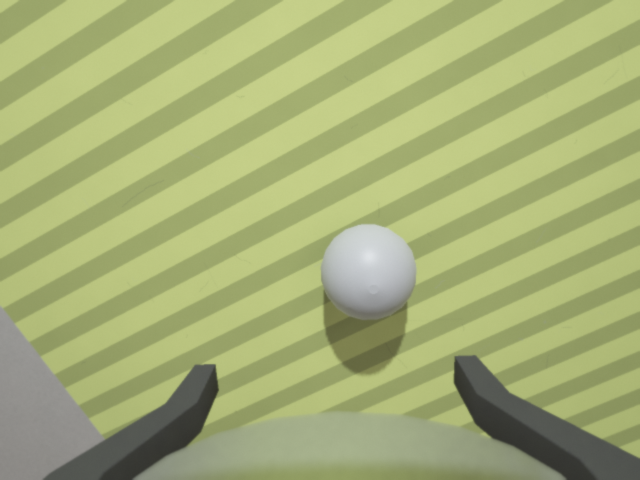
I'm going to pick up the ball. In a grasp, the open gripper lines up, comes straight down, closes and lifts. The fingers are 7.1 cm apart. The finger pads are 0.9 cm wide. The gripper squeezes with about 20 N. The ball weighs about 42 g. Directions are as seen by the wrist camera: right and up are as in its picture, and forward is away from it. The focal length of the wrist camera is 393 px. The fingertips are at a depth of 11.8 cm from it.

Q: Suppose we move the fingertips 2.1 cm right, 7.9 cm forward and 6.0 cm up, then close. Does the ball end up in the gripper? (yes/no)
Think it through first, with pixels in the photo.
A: Open fingertips: (299, 202) and (441, 196)
Their height above the table: 3.1 cm
Way in: clear.
Between the pads: nothing. They close 1.1 cm to the side of it.
Answer: no

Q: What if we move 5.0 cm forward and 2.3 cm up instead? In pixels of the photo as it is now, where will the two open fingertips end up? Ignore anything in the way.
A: (248, 284) and (415, 278)

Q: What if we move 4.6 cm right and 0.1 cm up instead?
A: (367, 373) and (606, 366)
